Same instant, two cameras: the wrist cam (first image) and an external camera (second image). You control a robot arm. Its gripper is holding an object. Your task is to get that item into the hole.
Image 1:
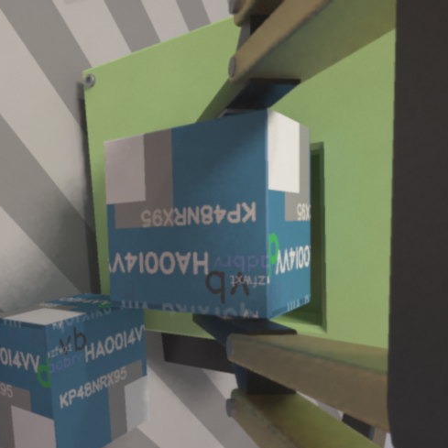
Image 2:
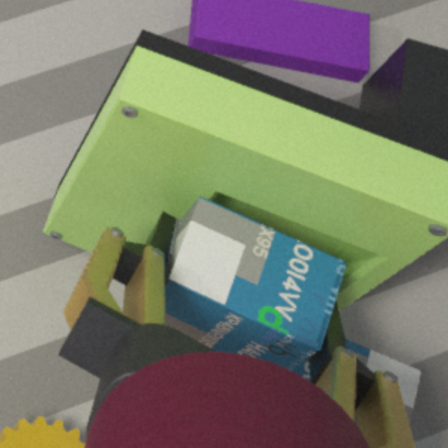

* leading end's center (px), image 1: (230, 220)
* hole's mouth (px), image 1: (235, 242)
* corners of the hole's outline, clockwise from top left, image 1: (165, 170), (317, 148), (320, 327), (174, 313)
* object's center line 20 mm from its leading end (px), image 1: (203, 221)
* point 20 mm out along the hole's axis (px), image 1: (208, 248)
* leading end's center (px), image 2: (246, 253)
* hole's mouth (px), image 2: (270, 251)
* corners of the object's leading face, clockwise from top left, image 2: (200, 195), (346, 261), (289, 308), (158, 247)
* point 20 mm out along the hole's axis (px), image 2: (257, 298)
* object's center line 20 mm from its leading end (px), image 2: (231, 299)
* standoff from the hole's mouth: 4.8 mm
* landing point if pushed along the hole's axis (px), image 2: (249, 242)
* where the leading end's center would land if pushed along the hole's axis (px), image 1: (236, 219)
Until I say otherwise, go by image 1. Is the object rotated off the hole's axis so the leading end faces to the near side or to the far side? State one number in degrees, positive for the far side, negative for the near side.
2
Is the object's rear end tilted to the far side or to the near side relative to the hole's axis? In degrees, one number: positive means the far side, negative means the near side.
-2
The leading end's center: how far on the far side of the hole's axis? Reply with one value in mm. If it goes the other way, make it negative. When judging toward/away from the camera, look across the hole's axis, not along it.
-1.7
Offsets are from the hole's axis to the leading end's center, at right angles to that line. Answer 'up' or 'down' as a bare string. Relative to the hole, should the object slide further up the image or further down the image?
down
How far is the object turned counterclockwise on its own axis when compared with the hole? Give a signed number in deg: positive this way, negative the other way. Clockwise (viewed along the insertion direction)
0
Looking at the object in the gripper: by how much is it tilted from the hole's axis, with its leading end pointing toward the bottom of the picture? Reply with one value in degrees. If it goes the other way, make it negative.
3
